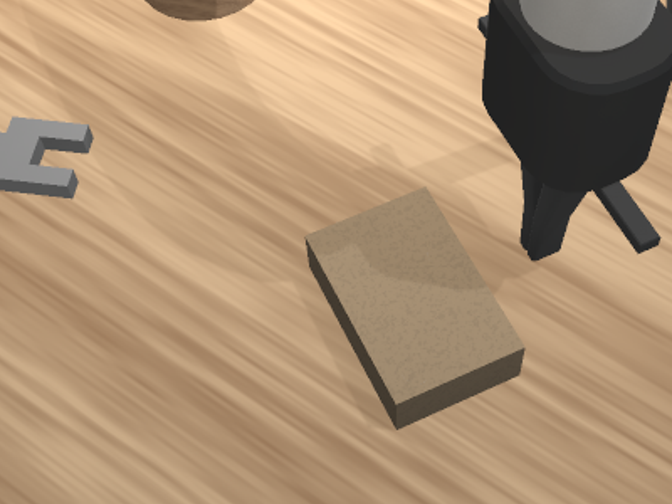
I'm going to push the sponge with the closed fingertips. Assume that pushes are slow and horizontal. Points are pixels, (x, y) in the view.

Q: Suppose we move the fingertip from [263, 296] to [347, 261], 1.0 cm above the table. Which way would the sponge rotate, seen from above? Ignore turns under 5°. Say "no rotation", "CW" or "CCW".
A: CW
